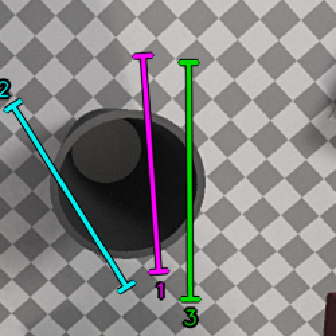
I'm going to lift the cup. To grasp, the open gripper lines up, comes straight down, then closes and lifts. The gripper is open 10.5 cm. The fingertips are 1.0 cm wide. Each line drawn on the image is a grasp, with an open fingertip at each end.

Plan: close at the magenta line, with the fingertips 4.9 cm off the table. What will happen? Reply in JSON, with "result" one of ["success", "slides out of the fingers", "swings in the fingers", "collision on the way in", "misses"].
{"result": "success"}
